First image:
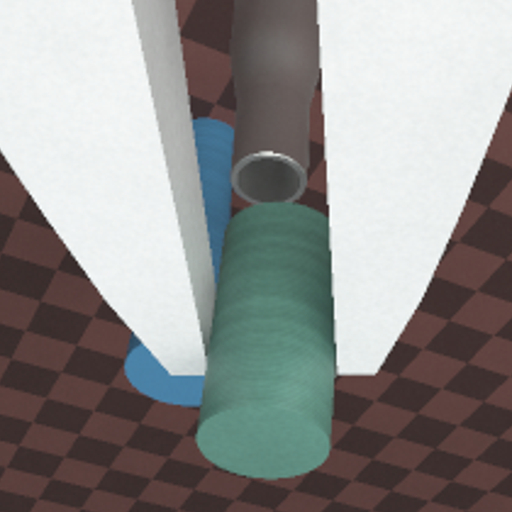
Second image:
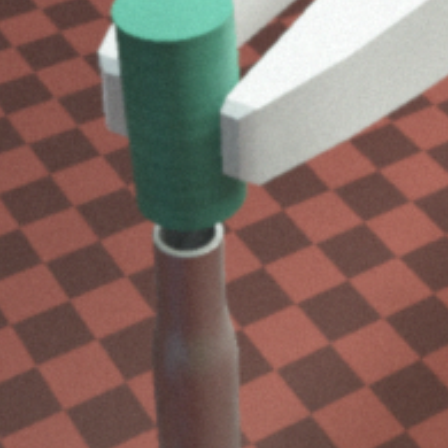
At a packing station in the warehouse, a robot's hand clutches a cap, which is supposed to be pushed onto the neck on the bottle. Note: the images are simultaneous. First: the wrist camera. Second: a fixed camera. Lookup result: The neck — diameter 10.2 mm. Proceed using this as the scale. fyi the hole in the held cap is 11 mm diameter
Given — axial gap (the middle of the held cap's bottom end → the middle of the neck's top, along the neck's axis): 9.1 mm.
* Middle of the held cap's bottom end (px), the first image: [283, 241]
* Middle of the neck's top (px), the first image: [268, 181]
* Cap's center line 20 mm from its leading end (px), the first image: [271, 365]
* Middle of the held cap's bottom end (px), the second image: [191, 195]
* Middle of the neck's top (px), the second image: [187, 231]
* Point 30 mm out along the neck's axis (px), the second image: [178, 62]
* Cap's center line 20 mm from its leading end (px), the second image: [180, 78]
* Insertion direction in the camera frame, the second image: [-0.02, 0.82, 0.57]
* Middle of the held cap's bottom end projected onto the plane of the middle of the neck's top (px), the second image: [194, 243]
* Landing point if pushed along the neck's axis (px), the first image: [286, 189]
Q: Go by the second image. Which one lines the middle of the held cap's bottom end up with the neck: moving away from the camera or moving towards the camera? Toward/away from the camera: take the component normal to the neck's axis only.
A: Away
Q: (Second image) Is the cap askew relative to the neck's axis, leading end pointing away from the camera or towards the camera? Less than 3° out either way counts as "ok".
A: ok
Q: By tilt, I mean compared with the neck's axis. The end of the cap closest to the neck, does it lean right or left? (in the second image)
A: It leans right.
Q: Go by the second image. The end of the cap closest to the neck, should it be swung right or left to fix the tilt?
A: It should be swung left.
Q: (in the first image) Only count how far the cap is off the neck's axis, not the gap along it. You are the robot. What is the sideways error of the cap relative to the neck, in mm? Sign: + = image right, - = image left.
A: +2 mm
